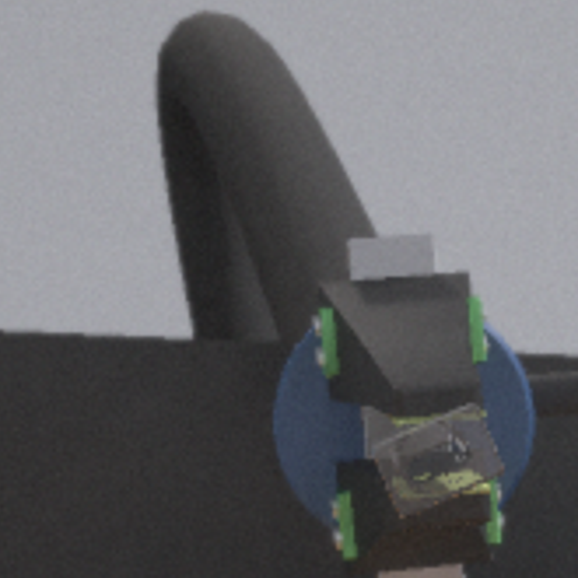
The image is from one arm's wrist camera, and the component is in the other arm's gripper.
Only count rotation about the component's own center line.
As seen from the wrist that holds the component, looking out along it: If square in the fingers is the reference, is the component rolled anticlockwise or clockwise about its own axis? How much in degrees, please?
18.2 degrees clockwise

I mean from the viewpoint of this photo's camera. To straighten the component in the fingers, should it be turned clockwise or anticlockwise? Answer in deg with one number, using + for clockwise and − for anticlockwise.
+18.2

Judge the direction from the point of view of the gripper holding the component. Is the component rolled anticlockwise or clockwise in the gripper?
clockwise
